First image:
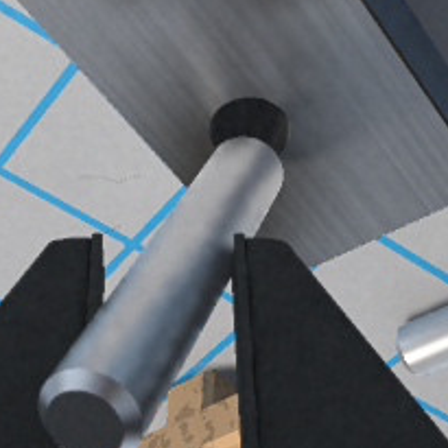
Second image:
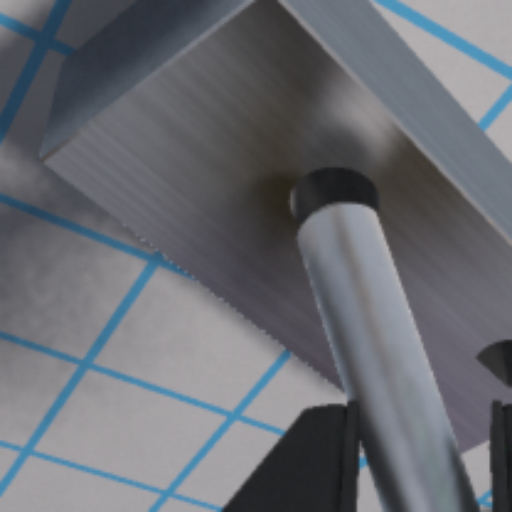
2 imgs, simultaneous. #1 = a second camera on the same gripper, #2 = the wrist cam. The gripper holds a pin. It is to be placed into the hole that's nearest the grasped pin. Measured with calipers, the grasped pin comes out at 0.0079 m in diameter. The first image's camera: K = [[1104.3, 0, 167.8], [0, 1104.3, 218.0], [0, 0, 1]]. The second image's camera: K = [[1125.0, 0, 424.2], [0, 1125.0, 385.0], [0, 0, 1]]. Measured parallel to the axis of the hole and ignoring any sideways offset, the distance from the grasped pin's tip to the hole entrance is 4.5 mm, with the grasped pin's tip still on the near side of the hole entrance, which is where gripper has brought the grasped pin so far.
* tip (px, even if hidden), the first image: x=248, y=168
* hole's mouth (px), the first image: x=249, y=131
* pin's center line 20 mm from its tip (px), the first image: x=196, y=250
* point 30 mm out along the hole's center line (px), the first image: x=245, y=334
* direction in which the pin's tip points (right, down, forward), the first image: [0.30, -0.41, 0.86]
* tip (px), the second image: x=334, y=220
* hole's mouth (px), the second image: x=335, y=202
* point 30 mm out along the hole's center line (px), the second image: x=341, y=443
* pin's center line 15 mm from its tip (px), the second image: x=379, y=355
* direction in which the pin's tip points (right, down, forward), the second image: [-0.30, -0.87, 0.40]
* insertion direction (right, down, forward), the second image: [-0.07, -0.76, 0.65]
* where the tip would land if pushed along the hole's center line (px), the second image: x=333, y=190
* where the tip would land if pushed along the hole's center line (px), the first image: x=249, y=142

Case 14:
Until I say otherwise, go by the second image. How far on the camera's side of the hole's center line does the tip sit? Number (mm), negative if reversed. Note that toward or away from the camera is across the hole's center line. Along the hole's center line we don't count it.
1.6

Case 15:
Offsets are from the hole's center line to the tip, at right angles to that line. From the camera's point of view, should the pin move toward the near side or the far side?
Toward the far side.

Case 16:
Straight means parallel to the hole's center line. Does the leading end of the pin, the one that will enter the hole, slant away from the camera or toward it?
toward

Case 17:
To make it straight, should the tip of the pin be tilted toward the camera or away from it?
The tip should be tilted 15° away from the camera.

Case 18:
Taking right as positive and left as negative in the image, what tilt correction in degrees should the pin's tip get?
14°

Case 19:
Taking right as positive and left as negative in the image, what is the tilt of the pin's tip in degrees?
-14°
